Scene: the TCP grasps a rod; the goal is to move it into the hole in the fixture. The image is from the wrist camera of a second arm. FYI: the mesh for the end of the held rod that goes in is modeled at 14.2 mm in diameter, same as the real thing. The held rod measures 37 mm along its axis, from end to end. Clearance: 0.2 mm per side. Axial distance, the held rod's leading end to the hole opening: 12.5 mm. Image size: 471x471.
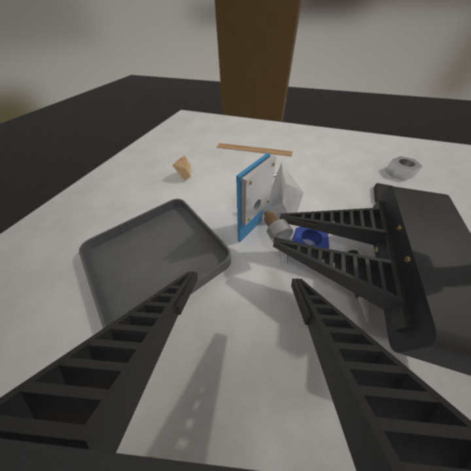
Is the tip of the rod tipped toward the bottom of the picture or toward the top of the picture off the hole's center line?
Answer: Up

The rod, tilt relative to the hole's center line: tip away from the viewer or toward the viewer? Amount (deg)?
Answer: 21° away

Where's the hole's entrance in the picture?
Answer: (257, 205)

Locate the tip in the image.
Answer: (266, 212)

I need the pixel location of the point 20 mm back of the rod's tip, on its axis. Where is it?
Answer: (274, 224)

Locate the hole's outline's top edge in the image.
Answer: (260, 199)

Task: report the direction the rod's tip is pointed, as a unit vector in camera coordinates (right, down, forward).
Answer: [-0.36, -0.73, 0.59]

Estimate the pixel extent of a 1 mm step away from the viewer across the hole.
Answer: 0.3

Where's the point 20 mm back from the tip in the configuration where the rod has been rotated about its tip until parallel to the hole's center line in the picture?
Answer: (281, 220)

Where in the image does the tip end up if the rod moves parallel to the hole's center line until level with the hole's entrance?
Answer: (257, 207)
